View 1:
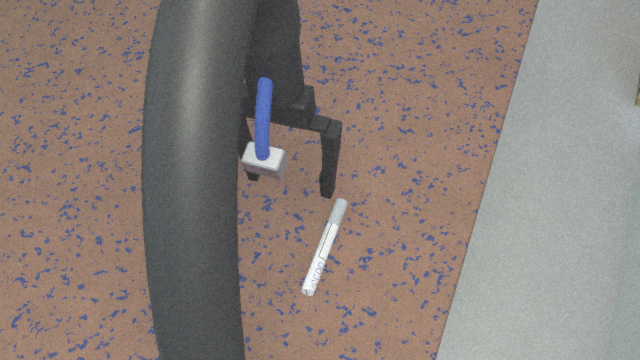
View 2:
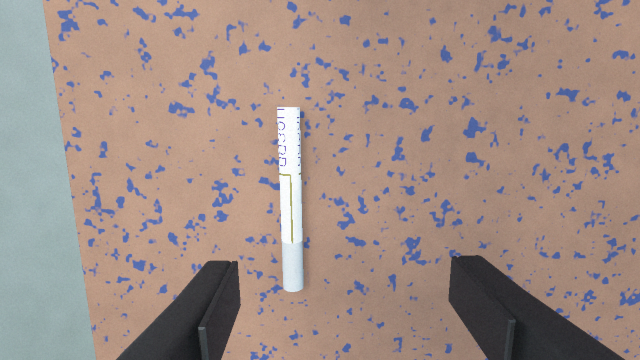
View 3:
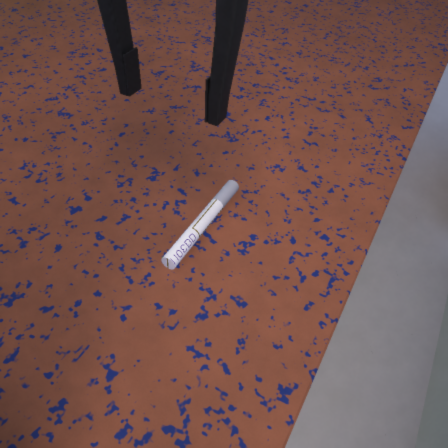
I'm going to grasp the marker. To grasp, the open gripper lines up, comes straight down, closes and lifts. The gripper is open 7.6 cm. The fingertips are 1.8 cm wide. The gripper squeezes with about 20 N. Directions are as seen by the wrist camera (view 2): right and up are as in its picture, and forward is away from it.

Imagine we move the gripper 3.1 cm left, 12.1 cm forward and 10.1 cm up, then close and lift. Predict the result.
The fingers miss it, and close on air.
